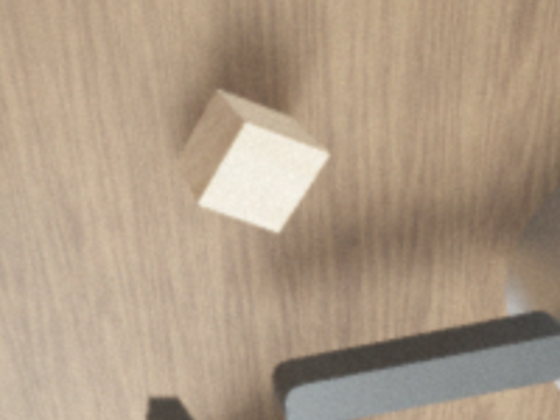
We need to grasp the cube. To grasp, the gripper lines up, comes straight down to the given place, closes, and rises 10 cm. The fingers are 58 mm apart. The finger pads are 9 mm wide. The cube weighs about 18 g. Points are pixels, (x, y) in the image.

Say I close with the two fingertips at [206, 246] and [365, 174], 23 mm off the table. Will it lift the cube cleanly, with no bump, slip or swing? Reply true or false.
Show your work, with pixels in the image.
Way in: clear.
The fingers overlap it by 8 mm from their tips.
They meet a corner or a slope.
That's too steep for friction to hold.
Answer: false
